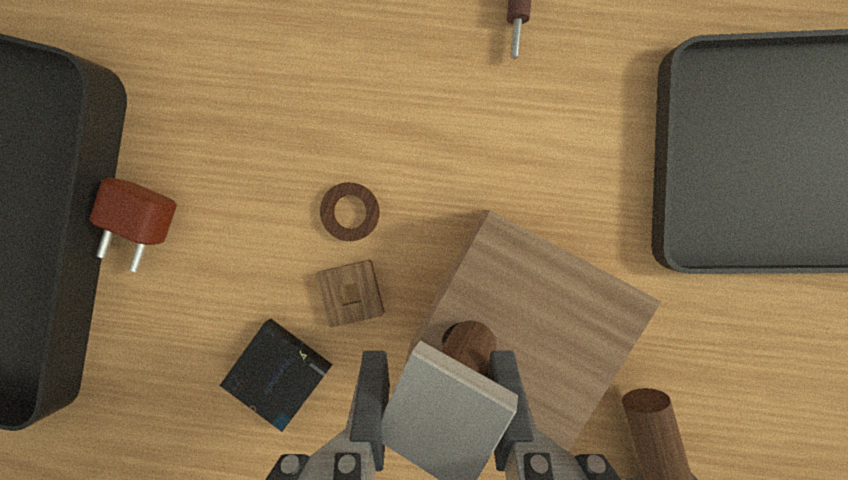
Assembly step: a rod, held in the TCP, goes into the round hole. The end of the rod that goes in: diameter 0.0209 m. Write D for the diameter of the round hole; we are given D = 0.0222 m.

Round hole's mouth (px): [465, 345]
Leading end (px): [472, 343]
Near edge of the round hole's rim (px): [461, 322]
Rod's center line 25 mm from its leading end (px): [461, 369]
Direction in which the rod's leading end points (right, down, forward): [0.28, -0.14, 0.95]
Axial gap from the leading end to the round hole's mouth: 3.8 mm
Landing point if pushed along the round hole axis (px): [471, 340]
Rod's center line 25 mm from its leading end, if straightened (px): [477, 367]

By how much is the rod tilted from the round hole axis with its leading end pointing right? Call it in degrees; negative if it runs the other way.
+13

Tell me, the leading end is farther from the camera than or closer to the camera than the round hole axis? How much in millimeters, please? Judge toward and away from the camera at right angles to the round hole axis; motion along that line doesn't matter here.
2.1 mm closer

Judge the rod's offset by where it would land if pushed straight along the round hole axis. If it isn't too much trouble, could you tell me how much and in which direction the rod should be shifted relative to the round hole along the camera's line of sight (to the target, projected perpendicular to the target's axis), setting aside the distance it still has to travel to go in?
2.1 mm away from the camera
